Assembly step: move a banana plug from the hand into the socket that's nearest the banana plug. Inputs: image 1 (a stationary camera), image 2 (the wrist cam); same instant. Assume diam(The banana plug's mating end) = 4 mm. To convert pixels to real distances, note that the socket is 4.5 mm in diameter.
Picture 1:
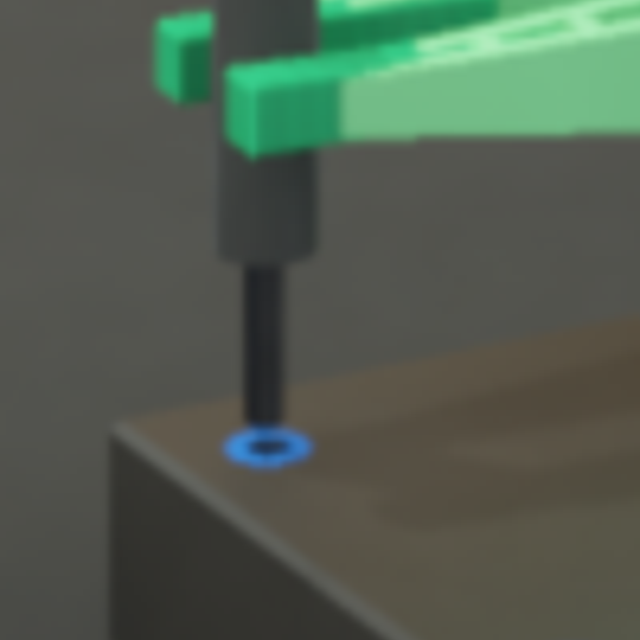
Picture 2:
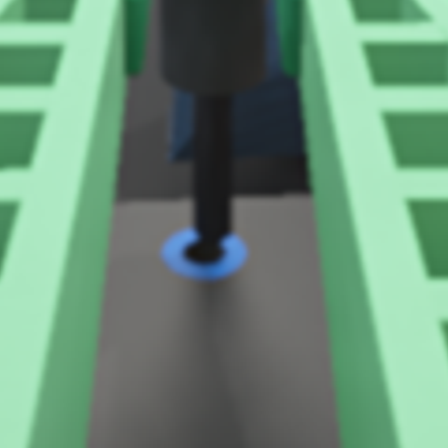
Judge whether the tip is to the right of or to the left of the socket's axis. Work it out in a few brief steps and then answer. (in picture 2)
Tip at [213, 235], socket at [204, 252]
Gap along the axis ≈ 1.9 mm
Pushed straight in, it lands at [213, 252]
Its miss has a component of 9.2 px to the right
Scale that way ≈ 10.14 px/mm
Offset = 9.2 / 10.14 = 0.9 mm
So: right
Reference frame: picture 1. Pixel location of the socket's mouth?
[268, 447]
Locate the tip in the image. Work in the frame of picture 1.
[264, 425]
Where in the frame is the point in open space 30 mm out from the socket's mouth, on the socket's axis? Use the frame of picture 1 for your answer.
[268, 150]
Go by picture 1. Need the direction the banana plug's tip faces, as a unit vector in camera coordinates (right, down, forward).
[-0.02, 0.98, 0.19]
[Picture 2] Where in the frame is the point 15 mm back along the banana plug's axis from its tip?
[213, 98]
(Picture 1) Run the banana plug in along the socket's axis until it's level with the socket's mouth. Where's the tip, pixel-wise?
[264, 444]
